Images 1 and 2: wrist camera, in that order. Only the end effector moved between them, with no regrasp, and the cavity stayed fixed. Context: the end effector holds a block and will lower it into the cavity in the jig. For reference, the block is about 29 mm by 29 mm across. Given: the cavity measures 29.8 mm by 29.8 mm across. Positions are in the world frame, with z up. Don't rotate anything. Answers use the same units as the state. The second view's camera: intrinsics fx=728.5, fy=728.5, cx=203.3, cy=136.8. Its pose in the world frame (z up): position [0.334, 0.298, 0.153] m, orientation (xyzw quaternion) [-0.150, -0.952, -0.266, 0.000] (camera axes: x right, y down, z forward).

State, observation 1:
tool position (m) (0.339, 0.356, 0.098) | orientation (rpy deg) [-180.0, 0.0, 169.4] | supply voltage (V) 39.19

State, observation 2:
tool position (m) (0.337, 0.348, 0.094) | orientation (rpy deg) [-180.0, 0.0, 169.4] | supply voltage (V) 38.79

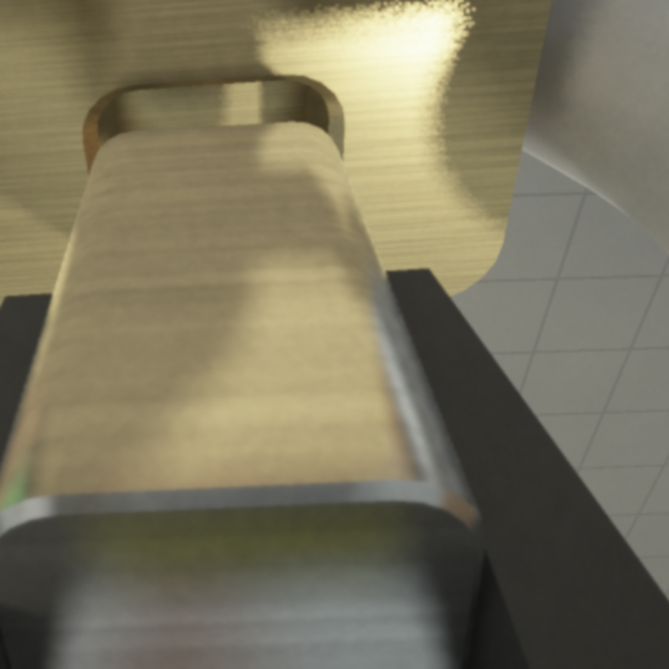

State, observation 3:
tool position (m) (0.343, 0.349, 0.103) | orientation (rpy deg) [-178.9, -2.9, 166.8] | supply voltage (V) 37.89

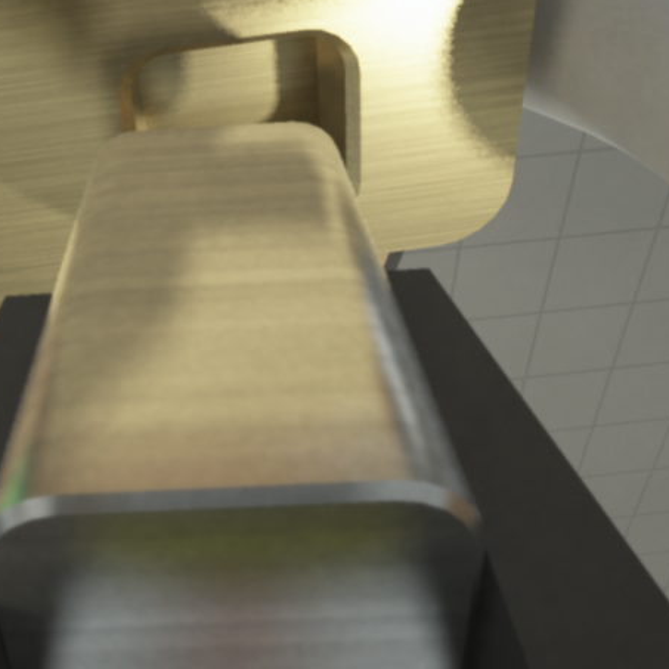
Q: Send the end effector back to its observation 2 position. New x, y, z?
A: (0.337, 0.348, 0.094)
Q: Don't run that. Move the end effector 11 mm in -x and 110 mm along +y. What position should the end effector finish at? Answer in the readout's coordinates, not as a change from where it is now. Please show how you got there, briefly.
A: Now at (0.343, 0.349, 0.103)
Move by (-0.011, 0.110, 0.000)
x: 0.343 - 0.011 = 0.332
y: 0.349 + 0.110 = 0.459
z: 0.103 + 0.000 = 0.103
Final answer: (0.332, 0.459, 0.103)
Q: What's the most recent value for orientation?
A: [-178.9, -2.9, 166.8]
